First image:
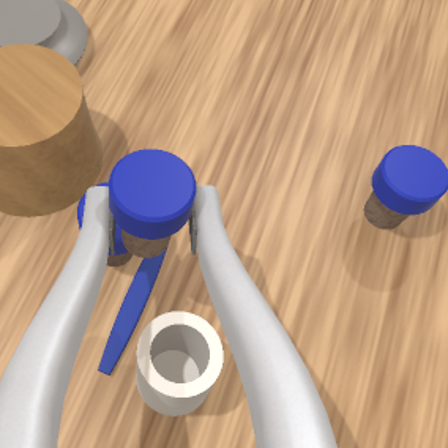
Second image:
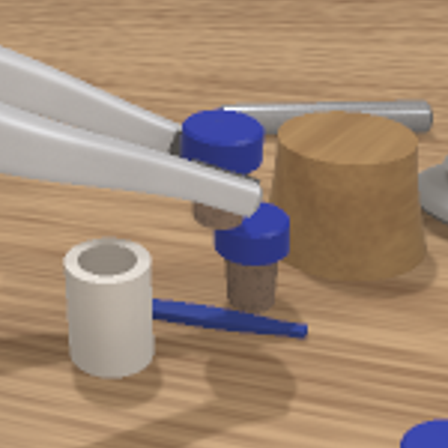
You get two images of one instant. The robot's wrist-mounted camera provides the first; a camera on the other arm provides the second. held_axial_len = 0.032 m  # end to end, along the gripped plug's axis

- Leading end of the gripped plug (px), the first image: (145, 236)
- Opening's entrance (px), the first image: (179, 353)
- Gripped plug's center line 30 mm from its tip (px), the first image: (152, 185)
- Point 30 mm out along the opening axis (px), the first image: (188, 322)
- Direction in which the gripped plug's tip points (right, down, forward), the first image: [-0.05, 0.51, 0.86]
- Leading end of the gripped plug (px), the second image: (218, 216)
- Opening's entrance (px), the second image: (107, 259)
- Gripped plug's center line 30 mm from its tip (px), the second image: (222, 129)
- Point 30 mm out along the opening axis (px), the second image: (102, 170)
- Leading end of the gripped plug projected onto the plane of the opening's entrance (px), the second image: (218, 233)
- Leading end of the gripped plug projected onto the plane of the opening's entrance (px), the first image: (145, 244)

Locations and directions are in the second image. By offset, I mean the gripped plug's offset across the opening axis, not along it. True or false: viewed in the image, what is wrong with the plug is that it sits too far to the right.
True

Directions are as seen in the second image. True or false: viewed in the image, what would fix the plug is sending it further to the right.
False

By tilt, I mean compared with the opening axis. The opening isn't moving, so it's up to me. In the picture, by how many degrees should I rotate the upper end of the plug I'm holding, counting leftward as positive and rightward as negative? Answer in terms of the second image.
3°

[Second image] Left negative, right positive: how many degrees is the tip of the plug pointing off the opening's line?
-3°

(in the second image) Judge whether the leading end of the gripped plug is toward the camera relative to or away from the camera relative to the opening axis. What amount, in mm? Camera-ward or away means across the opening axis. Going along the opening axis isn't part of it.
Away, 16 mm

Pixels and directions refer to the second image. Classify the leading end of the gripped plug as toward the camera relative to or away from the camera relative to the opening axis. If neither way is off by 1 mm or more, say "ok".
Away

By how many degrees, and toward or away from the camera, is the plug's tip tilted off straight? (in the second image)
2 degrees, away from the camera.
